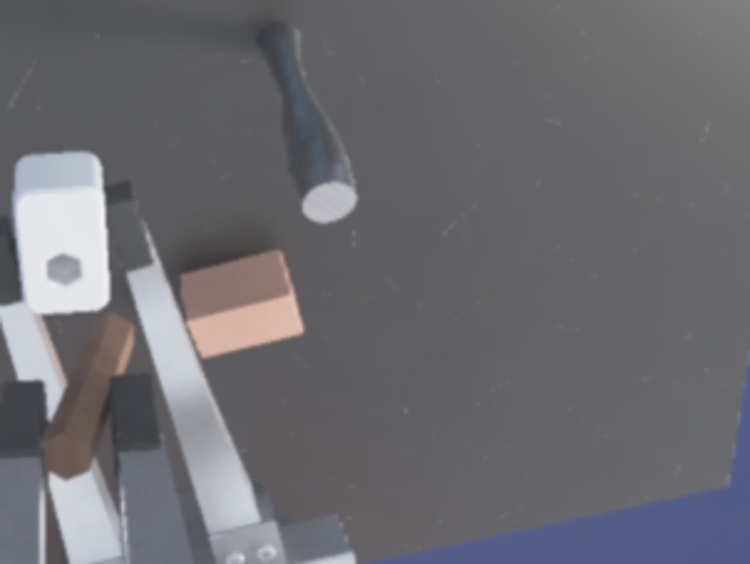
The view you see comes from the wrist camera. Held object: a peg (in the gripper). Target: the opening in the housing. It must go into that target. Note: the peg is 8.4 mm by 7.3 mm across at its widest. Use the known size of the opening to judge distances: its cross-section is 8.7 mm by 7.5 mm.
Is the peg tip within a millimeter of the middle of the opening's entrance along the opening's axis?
no
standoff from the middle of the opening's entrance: 23 mm
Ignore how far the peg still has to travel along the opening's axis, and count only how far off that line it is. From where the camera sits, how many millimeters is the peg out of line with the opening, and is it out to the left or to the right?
9 mm, to the right
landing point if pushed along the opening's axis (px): [107, 266]
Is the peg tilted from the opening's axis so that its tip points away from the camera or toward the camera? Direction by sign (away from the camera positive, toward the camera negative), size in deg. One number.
11
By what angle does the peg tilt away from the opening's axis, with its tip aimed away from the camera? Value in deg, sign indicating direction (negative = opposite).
11
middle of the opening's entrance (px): [63, 270]
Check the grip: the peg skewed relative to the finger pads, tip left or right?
right
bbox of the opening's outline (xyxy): [44, 253, 81, 286]
